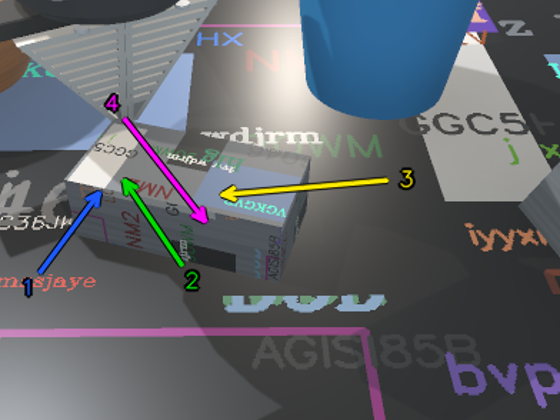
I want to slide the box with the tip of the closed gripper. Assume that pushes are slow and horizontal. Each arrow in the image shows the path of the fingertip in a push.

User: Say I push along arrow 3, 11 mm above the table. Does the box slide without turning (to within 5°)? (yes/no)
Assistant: yes
